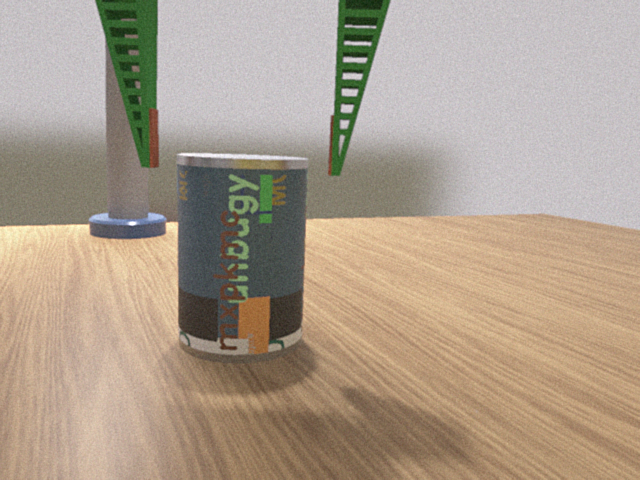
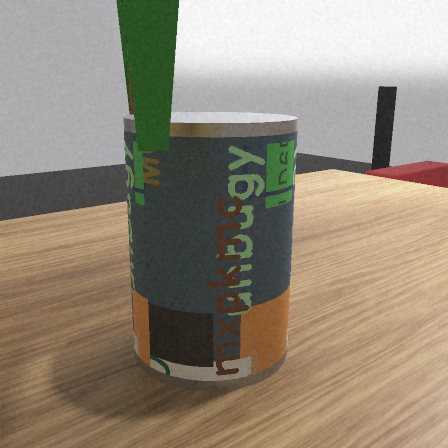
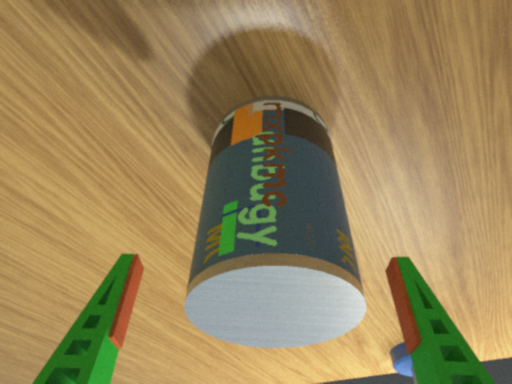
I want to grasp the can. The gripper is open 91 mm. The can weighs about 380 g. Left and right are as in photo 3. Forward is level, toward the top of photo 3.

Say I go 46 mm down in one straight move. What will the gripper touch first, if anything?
Nothing
